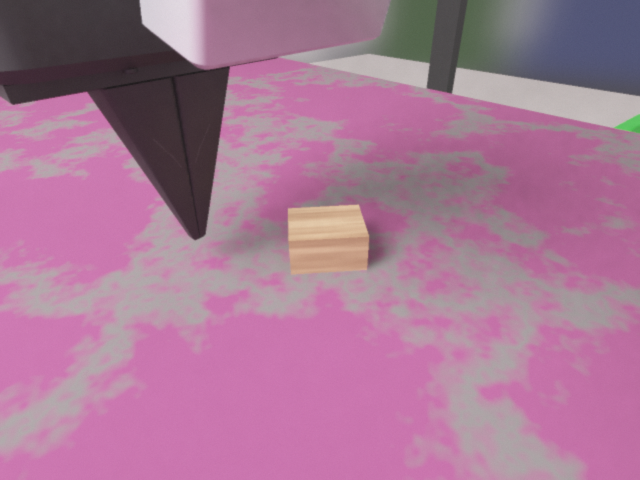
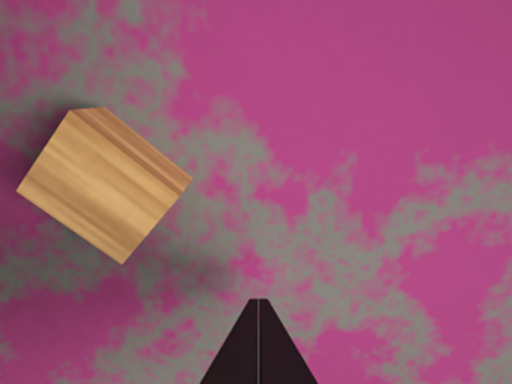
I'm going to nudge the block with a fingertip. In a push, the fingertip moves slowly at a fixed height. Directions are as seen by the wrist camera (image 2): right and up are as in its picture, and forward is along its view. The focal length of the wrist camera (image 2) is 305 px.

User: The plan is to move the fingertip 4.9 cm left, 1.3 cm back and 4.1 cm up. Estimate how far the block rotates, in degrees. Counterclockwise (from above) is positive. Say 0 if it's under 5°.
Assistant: 0

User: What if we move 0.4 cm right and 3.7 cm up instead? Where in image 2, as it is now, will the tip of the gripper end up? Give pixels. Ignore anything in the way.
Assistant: [268, 200]

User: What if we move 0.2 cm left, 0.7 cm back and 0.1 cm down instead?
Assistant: [251, 312]

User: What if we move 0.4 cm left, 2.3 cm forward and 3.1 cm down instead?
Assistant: [249, 353]
